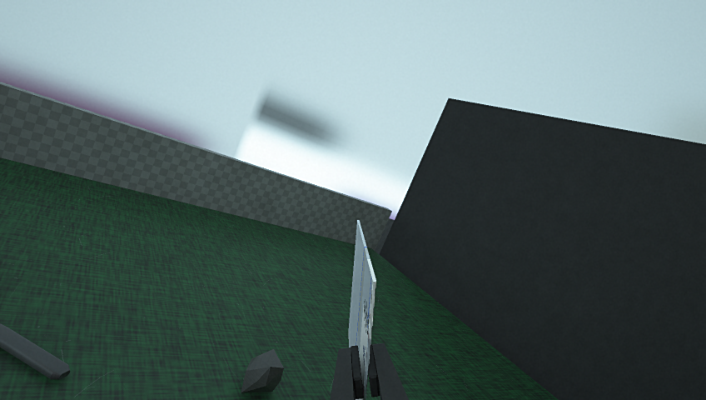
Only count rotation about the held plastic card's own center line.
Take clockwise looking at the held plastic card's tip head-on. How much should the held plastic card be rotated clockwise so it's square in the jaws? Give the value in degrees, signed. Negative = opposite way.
+11
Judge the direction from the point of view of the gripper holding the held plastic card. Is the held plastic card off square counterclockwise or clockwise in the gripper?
clockwise
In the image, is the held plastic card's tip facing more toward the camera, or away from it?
away
